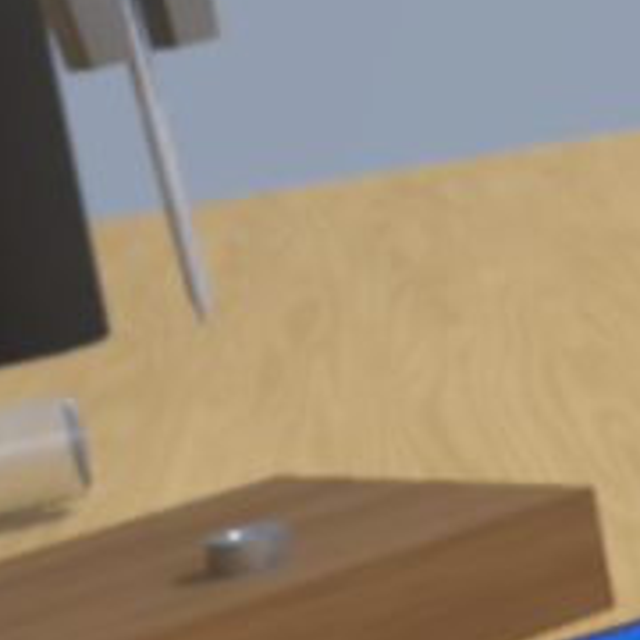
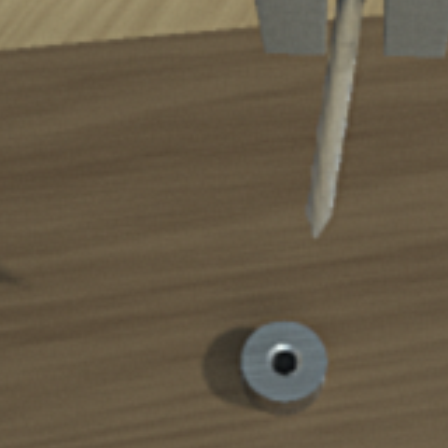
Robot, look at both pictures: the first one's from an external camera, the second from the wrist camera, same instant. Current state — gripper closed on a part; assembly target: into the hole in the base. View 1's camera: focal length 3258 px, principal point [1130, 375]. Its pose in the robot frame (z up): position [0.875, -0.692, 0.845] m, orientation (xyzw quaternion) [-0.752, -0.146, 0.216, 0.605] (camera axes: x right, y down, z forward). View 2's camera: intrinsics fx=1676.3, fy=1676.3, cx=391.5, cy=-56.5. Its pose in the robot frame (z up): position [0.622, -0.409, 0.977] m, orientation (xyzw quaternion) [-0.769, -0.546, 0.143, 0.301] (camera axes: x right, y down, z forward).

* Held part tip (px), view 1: [206, 326]
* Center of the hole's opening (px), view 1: [244, 533]
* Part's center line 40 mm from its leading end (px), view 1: [136, 52]
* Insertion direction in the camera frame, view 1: [0.15, 0.97, 0.17]
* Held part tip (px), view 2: [315, 236]
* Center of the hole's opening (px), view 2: [284, 360]
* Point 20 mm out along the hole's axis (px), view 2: [293, 294]
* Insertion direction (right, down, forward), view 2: [-0.11, 0.62, 0.78]
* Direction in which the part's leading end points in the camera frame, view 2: [-0.12, 0.74, 0.66]
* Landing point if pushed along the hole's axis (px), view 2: [299, 339]
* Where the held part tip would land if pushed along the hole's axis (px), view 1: [247, 528]

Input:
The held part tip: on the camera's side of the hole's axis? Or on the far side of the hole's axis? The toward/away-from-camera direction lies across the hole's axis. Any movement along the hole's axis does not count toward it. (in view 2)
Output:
Far side

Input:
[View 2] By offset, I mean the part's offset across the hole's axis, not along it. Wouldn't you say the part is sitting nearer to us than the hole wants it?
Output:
No

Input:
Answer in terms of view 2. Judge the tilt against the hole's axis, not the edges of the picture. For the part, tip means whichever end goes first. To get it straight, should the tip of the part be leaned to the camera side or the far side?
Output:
Lean it 10° to the far side.

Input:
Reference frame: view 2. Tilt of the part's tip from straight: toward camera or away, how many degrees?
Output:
Toward, 10°
